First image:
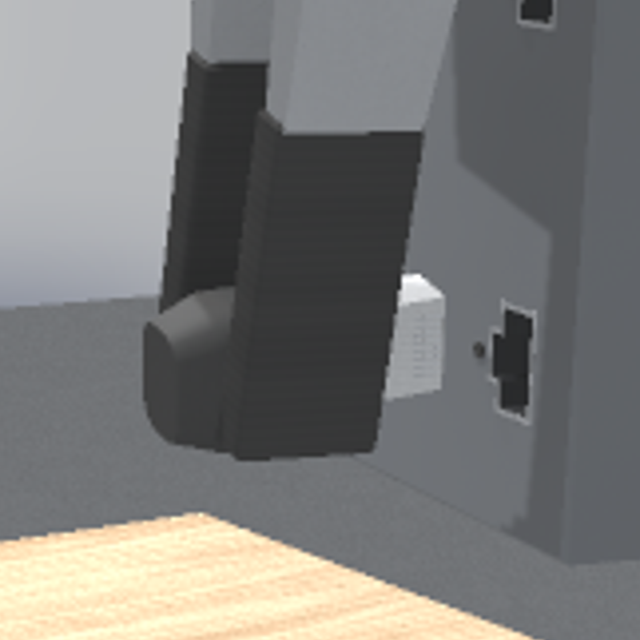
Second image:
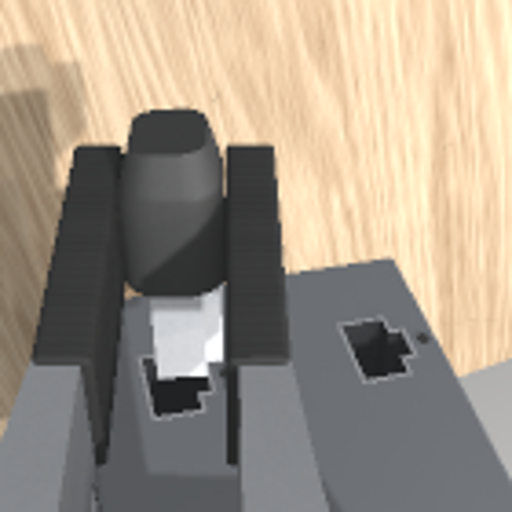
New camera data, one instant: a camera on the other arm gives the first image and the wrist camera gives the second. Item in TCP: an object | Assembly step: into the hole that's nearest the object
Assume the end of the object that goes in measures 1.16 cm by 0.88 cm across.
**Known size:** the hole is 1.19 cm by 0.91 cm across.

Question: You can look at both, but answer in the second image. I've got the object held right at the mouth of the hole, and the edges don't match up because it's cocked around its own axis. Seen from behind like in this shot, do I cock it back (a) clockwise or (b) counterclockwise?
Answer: b
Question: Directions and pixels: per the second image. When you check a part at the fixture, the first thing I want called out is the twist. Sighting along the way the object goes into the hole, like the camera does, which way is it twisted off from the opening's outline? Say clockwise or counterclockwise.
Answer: clockwise
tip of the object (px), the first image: [431, 331]
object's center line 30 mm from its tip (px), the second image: [170, 159]
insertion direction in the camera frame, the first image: [0.90, -0.09, 0.43]
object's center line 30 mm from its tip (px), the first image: [191, 376]
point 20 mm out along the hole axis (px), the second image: [165, 284]
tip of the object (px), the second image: [183, 351]
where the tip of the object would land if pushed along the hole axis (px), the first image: [511, 327]
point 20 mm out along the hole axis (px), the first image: [361, 371]
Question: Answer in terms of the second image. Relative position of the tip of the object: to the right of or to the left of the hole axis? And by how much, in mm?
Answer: right, 2.0 mm
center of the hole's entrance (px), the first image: [515, 363]
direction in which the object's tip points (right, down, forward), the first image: [0.89, -0.21, 0.39]
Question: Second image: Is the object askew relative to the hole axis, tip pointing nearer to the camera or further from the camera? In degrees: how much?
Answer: nearer, 7°
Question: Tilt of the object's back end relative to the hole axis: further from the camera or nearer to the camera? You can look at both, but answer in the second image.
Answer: further
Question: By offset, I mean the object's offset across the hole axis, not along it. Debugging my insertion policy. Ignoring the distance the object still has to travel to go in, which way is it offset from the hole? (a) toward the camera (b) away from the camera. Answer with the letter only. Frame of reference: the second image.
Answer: a
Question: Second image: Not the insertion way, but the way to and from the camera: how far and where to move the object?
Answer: 3.7 mm farther from the camera
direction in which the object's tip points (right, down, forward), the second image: [0.04, 0.83, 0.56]
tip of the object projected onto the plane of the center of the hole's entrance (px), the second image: [185, 401]
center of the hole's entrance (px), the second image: [171, 383]
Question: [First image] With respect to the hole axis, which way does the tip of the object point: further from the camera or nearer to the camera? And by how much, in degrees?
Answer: nearer, 1°
